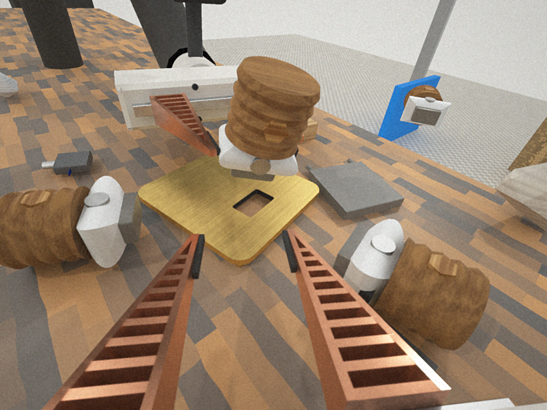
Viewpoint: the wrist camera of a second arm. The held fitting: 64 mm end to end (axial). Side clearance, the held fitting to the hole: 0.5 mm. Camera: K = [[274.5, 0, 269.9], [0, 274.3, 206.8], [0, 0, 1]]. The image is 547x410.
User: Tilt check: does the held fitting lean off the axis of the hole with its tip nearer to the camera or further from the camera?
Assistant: Further

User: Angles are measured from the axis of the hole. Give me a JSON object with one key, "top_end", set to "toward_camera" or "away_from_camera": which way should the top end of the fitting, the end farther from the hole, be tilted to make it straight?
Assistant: {"top_end": "away_from_camera"}

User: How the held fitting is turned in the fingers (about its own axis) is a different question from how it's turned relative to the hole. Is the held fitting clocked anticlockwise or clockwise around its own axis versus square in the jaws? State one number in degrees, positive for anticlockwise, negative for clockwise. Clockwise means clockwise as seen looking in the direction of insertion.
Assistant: -17

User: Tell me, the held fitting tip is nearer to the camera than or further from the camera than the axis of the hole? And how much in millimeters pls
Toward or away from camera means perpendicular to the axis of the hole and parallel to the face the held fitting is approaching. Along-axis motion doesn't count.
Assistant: Nearer, 5.2 mm

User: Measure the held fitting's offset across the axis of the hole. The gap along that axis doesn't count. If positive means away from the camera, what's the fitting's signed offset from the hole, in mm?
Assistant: -5.2 mm

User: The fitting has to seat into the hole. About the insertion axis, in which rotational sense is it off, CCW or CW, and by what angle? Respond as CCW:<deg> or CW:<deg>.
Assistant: CW:45

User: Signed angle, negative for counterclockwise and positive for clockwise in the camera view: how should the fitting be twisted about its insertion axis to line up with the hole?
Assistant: -45°

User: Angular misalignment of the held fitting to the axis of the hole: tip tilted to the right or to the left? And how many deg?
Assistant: Left, 13°

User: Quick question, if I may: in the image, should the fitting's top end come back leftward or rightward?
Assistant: It should come back 13° leftward.

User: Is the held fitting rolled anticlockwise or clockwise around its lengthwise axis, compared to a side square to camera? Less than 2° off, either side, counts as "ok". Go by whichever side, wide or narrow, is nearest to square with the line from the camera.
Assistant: Anticlockwise

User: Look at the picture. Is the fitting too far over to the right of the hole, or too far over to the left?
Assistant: left

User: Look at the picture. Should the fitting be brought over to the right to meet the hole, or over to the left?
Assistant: right

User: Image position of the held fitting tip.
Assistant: (251,170)

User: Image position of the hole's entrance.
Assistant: (253,202)

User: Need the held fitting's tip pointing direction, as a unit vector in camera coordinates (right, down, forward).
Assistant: [-0.29, 0.64, 0.71]

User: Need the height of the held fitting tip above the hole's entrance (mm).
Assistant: 31.2 mm

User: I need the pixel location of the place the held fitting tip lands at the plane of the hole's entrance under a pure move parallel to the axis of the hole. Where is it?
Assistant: (250,206)

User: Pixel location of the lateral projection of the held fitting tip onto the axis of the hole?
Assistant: (255,166)
